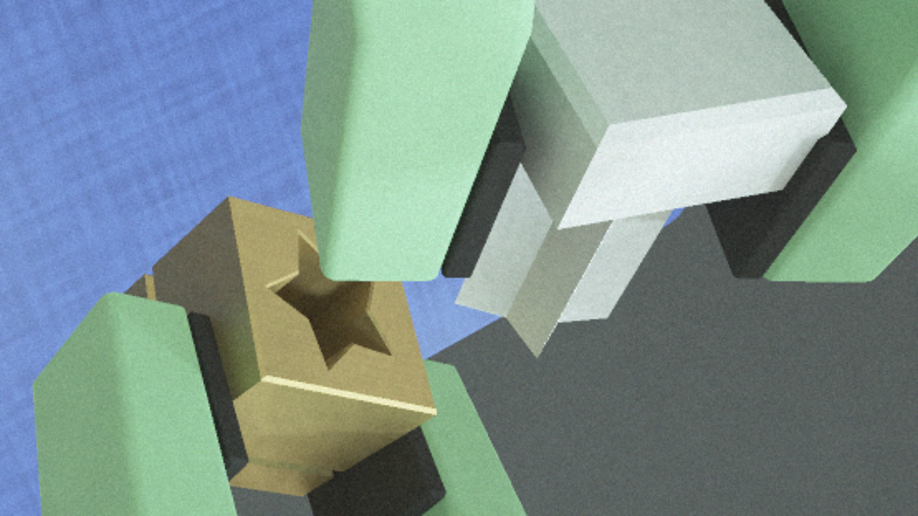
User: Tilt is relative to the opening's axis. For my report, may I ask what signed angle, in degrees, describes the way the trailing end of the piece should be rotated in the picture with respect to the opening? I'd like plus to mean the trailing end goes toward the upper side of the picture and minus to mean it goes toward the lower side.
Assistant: -18°
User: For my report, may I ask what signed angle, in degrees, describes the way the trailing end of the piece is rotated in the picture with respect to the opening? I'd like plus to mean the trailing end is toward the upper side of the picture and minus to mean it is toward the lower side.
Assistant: +18°
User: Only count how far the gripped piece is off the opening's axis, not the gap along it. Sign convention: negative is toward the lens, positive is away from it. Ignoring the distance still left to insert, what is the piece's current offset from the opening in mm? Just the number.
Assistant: 6.2
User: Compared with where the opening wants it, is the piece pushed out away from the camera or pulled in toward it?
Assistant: Pushed out
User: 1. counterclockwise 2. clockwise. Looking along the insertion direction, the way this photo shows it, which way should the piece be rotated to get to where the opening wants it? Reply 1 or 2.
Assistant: 2
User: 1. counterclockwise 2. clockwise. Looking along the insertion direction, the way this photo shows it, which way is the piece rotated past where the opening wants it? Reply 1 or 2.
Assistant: 1
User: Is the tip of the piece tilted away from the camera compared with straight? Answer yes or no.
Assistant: yes
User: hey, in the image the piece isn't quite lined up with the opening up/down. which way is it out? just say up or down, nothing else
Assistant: down
